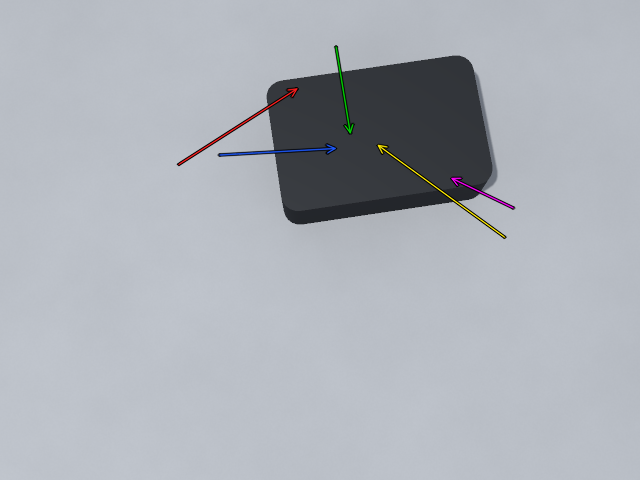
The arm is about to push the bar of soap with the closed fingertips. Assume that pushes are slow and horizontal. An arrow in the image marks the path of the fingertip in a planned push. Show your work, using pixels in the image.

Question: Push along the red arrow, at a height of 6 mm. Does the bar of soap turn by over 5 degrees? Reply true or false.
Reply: Center of mass: [376, 141]
Path: [178, 164] to [296, 89]
Looking along the push, its line passes 43 mm left of the center of mass.
Pushing on the left turns it clockwise.
Answer: true
